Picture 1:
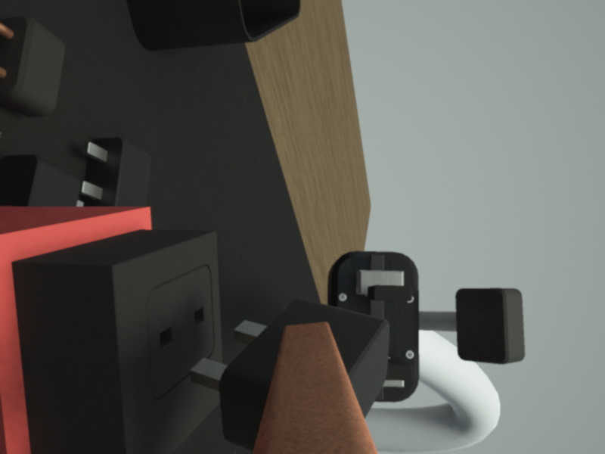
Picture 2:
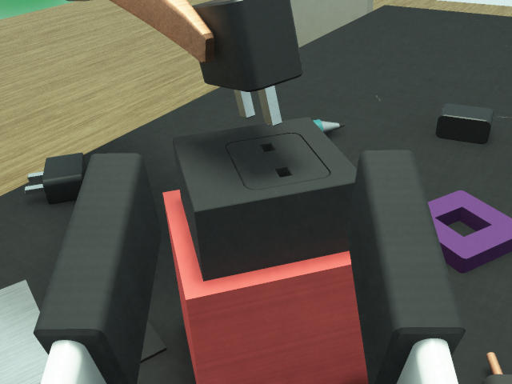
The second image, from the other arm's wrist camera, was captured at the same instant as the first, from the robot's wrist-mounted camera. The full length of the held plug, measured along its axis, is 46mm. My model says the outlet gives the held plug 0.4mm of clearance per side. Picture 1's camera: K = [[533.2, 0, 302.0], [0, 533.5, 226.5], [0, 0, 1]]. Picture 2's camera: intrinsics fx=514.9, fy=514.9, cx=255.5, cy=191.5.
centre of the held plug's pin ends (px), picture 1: (218, 348)
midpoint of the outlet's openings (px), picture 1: (184, 326)
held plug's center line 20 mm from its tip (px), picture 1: (275, 366)
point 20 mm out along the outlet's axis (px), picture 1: (242, 330)
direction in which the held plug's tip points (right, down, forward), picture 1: [-0.89, -0.16, 0.43]
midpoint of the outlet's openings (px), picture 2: (275, 158)
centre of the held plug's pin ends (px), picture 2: (260, 120)
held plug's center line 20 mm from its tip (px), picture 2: (248, 69)
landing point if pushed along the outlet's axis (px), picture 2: (261, 153)
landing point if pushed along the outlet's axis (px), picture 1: (175, 344)

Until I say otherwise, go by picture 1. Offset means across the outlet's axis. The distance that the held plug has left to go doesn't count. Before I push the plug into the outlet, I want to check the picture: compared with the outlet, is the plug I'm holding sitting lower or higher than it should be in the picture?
lower

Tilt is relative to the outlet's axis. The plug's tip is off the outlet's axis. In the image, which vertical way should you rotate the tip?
Down

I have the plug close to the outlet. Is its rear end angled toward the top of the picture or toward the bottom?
Bottom

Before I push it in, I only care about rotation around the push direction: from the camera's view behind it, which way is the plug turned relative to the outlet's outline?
Counterclockwise

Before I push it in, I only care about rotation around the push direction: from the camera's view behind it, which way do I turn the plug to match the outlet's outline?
Clockwise

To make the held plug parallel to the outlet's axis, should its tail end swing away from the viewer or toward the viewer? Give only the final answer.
away

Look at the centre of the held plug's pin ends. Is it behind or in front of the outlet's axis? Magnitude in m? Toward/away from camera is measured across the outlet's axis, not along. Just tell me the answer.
0.005 m in front
